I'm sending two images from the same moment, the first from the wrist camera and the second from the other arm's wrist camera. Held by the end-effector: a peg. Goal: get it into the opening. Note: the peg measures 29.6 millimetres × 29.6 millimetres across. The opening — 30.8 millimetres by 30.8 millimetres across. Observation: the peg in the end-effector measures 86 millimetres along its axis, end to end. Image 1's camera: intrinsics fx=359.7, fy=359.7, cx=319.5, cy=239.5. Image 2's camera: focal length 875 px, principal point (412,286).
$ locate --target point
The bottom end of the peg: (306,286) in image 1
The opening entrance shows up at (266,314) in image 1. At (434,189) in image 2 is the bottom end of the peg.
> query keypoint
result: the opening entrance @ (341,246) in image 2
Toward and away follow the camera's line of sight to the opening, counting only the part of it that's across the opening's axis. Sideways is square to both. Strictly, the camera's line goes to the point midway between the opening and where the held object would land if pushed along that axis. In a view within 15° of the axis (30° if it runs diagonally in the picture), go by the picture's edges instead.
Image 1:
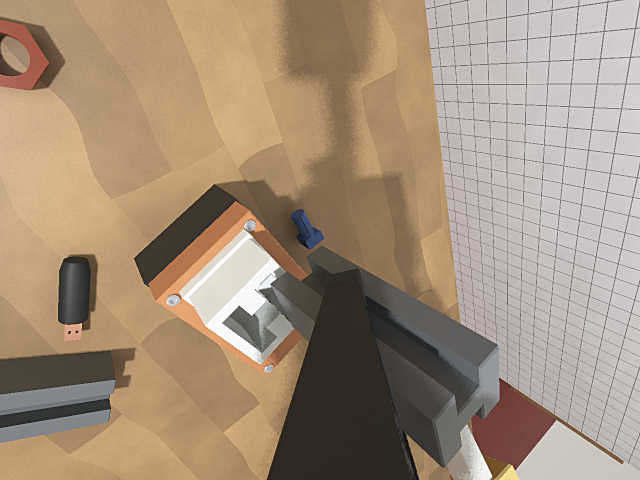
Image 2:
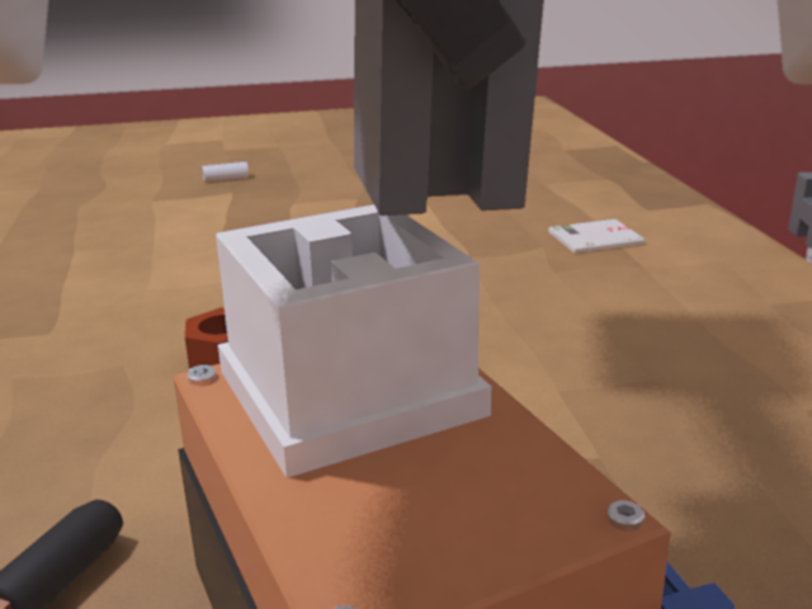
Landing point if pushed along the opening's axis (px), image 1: (297,279)
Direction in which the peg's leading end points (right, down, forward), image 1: [-0.59, -0.32, 0.74]

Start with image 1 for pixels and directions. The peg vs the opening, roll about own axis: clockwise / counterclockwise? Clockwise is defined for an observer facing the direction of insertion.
Clockwise
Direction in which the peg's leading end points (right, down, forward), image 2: [-0.03, 0.90, 0.43]
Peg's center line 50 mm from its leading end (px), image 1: (383,344)
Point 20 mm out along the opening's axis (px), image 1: (286,337)
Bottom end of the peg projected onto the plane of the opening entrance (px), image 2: (435,225)

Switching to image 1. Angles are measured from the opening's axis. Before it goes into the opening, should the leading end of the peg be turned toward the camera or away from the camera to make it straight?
away

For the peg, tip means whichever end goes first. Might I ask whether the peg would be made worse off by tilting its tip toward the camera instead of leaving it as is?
Yes
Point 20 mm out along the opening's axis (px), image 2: (336,150)
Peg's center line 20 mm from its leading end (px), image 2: (439,94)

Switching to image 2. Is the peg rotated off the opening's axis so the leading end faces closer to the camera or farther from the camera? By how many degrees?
Farther, 1°
